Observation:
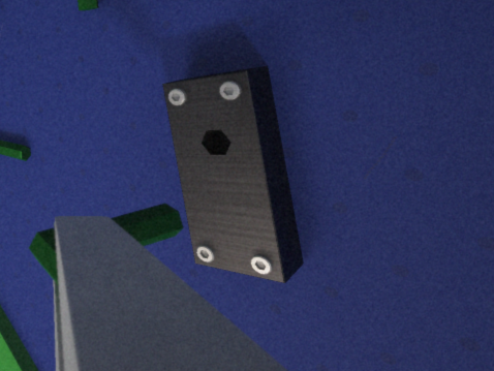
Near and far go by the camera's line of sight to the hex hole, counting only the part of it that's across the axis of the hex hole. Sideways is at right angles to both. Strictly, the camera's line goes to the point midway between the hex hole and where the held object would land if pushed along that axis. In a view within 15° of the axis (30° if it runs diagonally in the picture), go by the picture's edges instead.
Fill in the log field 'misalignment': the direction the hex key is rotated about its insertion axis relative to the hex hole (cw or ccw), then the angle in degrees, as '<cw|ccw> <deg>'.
cw 19
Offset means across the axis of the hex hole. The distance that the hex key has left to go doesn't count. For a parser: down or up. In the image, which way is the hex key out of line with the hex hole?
down
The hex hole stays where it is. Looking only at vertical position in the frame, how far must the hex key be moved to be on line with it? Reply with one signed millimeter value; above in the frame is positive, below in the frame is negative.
+14.2 mm
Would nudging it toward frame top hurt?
No
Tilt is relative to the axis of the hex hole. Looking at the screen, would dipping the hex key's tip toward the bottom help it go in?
No
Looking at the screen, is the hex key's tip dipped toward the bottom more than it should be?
Yes
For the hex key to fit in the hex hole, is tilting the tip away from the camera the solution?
Yes
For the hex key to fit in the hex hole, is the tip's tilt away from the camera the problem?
No
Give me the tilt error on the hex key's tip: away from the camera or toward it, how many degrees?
Toward the camera, 11°
